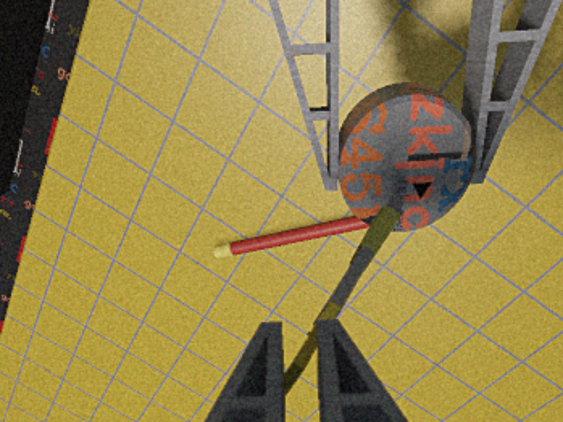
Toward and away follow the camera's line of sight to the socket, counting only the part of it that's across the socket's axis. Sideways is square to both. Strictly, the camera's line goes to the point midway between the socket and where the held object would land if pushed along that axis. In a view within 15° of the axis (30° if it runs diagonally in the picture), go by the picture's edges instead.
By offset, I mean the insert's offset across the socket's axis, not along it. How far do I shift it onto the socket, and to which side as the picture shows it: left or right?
9 mm to the right
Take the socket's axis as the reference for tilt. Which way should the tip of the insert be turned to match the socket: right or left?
Left
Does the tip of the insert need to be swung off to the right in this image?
No.
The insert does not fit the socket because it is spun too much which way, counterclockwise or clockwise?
clockwise
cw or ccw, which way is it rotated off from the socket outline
cw
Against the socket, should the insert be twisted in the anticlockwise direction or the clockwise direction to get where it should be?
anticlockwise
